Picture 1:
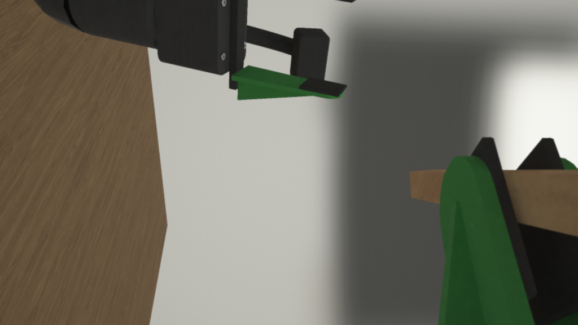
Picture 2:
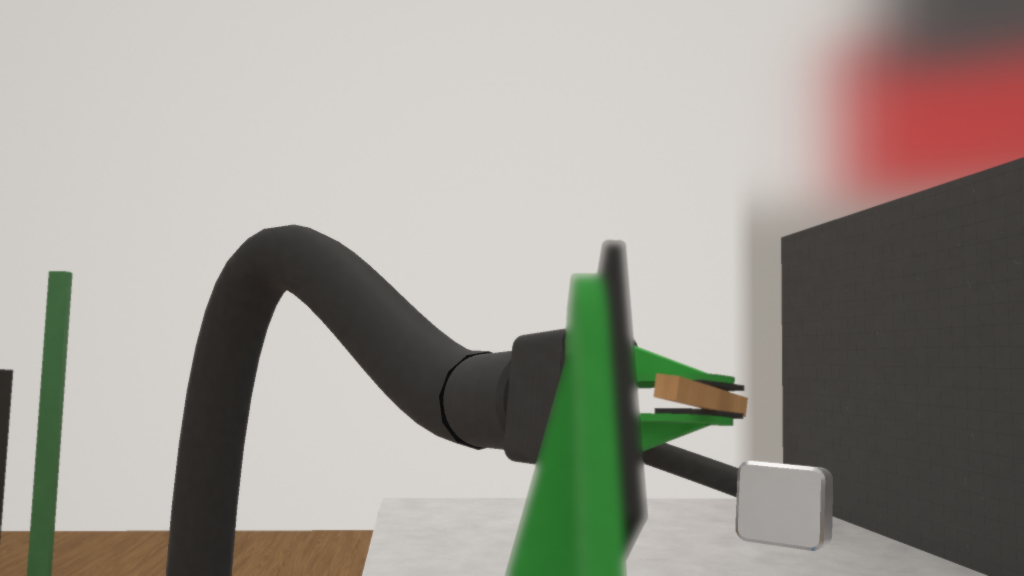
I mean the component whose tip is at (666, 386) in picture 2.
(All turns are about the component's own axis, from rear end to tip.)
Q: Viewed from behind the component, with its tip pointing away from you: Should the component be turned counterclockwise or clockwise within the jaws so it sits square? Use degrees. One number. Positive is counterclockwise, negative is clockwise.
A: -5
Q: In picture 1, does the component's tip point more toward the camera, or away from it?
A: Away
